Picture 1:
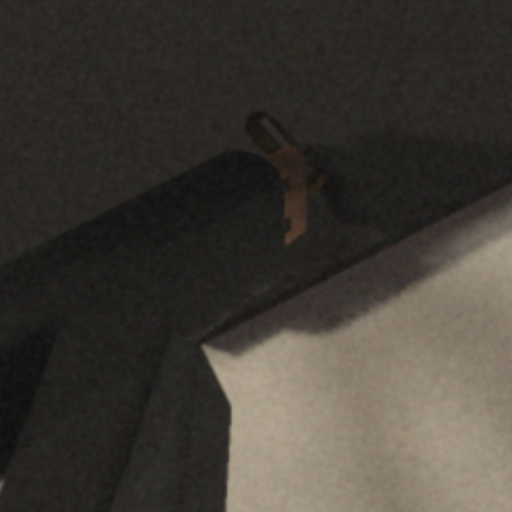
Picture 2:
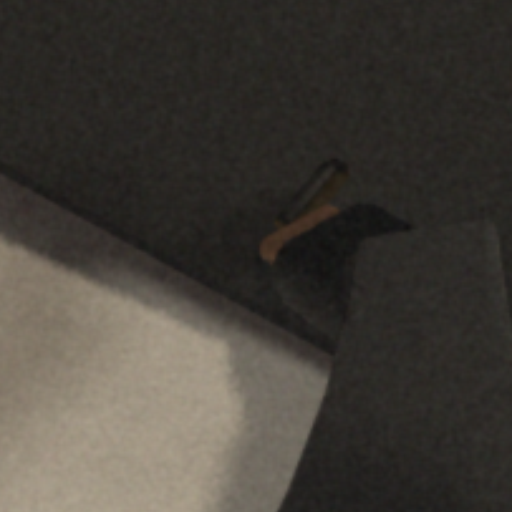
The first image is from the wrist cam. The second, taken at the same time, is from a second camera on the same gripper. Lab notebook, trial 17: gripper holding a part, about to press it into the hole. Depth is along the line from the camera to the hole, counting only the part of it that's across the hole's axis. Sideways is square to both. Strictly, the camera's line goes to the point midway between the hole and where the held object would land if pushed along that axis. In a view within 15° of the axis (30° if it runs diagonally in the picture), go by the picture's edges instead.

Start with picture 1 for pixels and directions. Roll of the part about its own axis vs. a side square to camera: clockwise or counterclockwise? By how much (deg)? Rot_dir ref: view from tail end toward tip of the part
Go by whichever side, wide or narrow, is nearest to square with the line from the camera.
35 degrees clockwise
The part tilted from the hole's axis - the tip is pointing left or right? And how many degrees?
16 degrees right
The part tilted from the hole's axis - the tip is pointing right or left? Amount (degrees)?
16 degrees right
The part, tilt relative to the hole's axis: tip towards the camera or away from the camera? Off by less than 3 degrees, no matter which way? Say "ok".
away
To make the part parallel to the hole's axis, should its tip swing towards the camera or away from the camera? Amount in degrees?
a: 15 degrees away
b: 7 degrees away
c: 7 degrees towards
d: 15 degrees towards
c
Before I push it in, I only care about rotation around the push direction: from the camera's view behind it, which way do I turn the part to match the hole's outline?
Counterclockwise
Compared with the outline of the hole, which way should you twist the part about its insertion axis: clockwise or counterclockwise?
Twist it counterclockwise.
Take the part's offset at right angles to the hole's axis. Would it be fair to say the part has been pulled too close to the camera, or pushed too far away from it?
pushed
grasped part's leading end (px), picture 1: (294, 190)
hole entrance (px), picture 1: (284, 152)
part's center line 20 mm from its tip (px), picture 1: (150, 278)
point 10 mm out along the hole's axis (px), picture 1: (241, 218)
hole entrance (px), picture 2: (312, 197)
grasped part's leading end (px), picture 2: (298, 232)
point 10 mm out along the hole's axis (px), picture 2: (340, 255)
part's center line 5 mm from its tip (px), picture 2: (321, 247)
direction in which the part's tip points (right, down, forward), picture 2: [-0.45, -0.31, 0.83]
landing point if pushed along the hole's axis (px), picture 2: (292, 219)
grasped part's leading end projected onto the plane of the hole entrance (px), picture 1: (303, 176)
